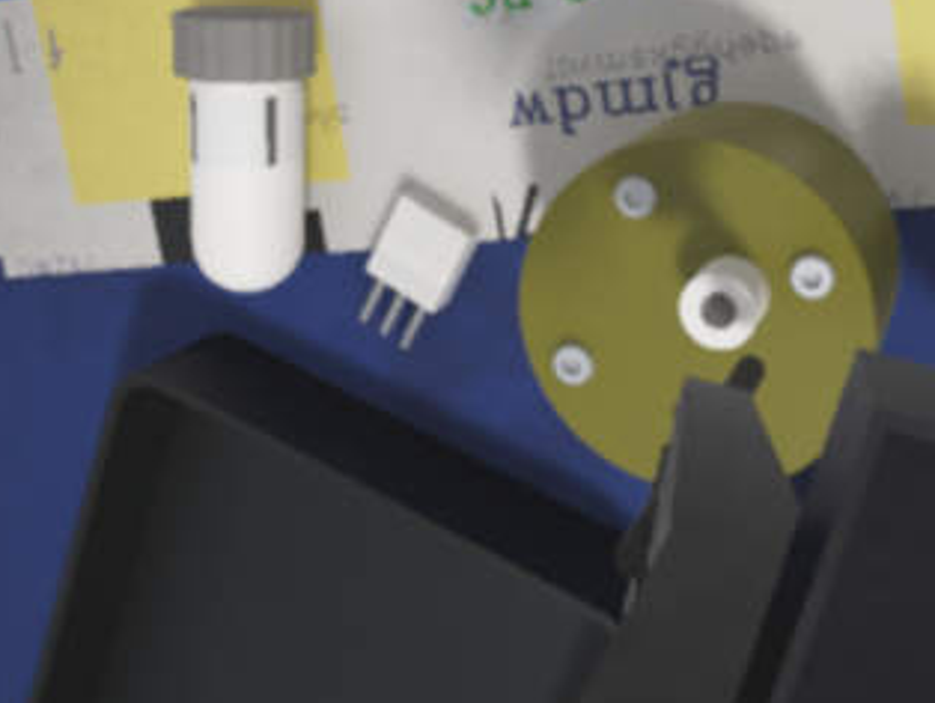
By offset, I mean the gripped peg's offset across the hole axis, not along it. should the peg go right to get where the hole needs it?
no
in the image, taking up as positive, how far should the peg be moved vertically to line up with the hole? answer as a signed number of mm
+4.9 mm
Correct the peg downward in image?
No
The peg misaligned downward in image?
Yes
